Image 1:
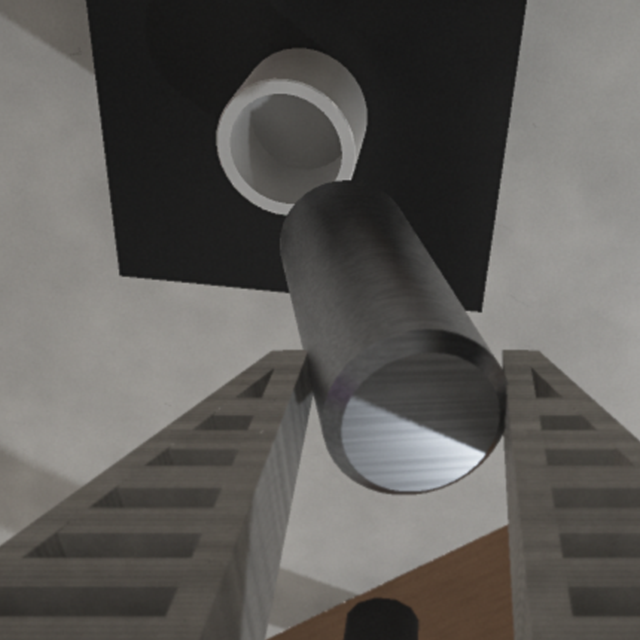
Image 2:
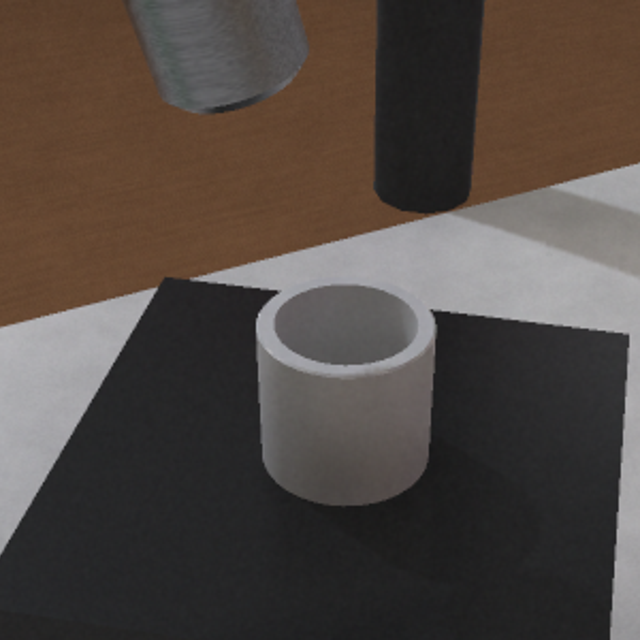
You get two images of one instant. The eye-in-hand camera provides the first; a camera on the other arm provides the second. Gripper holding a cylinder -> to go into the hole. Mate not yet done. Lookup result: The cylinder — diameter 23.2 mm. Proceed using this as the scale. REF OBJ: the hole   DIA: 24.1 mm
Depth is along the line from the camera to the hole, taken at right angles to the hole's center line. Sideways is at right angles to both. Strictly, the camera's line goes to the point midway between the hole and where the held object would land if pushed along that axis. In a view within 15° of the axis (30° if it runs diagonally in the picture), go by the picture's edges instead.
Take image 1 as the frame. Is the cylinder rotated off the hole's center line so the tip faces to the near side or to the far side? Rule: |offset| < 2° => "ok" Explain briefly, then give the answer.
Tip at [344, 240]
50 mm back along its center line: [398, 369]
If it were straight, that would be at [302, 397]
The difference has a component of 52.9 px to the near side
At about 6.3 px/mm, that's 52.9 / 6.3 = 8.4 mm
Its back end leans asin(8.4 / 50) = 10° that way, so its tip points to the far side
=> Far side
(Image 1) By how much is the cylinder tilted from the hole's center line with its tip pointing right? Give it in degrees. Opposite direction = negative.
-12
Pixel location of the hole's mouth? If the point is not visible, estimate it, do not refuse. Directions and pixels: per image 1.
[286, 150]
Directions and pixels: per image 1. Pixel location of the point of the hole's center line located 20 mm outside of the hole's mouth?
[269, 184]
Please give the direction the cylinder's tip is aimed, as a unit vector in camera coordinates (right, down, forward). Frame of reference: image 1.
[-0.26, -0.49, 0.83]
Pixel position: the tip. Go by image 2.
[237, 79]
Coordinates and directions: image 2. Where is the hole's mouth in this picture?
[346, 323]
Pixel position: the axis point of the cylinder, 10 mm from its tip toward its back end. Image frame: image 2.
[215, 14]
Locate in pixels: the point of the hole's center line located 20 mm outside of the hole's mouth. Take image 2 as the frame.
[346, 215]
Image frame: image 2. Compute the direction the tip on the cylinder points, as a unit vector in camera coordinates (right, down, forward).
[0.22, 0.69, 0.69]
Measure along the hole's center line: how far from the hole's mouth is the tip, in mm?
39.3 mm
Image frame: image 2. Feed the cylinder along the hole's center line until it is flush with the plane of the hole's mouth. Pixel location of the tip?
[249, 306]
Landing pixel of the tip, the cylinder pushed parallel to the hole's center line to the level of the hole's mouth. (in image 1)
[364, 166]
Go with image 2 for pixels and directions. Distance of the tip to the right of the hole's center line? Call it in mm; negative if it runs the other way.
-16.0
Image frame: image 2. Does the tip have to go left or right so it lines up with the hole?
Right
